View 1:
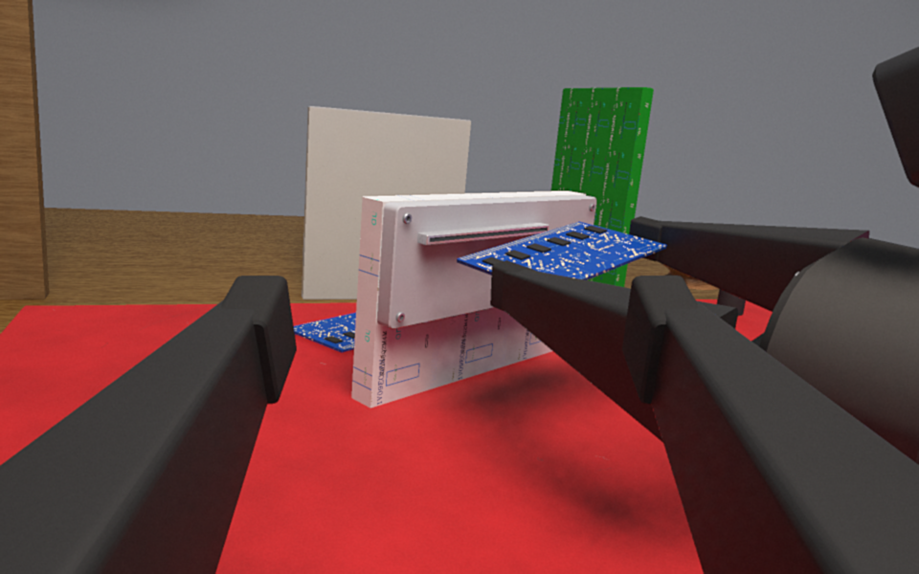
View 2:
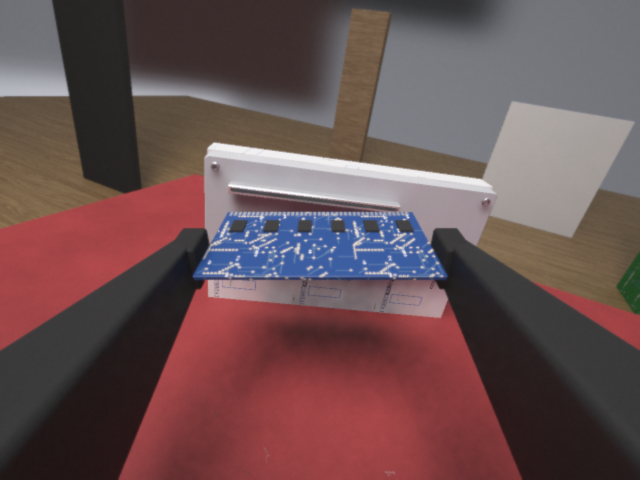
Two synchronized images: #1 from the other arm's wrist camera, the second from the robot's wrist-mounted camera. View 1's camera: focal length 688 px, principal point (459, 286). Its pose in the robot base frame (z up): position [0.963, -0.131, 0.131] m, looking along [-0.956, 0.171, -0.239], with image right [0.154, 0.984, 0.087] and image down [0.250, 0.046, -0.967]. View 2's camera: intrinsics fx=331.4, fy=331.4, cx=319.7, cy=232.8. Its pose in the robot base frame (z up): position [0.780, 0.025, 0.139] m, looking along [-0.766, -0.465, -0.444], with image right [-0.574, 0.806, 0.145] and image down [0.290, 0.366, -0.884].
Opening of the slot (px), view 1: (494, 234)
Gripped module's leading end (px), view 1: (522, 240)
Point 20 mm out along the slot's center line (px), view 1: (527, 241)
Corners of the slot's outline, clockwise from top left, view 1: (432, 237), (545, 227), (545, 231), (432, 242)
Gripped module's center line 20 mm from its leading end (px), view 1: (557, 250)
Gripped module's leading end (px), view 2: (320, 213)
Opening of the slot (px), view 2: (316, 200)
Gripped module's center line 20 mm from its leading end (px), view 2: (320, 235)
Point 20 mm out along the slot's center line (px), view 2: (317, 216)
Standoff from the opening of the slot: 16.3 mm
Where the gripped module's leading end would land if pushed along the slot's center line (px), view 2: (318, 200)
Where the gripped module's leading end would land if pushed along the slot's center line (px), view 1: (496, 233)
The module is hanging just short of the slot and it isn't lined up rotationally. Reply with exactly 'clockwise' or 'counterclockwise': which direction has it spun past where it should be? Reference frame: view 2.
counterclockwise
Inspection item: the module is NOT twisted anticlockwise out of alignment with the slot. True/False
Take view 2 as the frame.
False
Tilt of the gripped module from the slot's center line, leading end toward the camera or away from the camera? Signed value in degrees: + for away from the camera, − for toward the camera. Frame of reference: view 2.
-3
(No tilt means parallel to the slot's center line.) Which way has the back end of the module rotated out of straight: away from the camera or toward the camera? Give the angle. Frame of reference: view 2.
Away from the camera, 3°
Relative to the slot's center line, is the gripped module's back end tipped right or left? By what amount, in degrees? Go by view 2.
Left, 2°
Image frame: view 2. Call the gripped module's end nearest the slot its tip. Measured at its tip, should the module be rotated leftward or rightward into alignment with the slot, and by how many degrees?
Leftward, 2°
